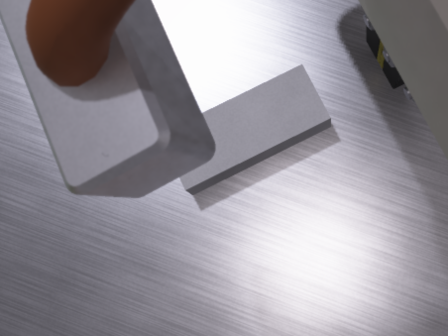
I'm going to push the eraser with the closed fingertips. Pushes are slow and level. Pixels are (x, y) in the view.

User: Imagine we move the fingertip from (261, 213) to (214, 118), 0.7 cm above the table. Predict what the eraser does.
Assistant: It slides, and turns clockwise by about 50° (seen from above).

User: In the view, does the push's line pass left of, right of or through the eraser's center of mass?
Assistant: Left of it

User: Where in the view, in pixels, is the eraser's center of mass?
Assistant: (247, 130)

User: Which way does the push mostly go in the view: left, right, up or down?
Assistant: up
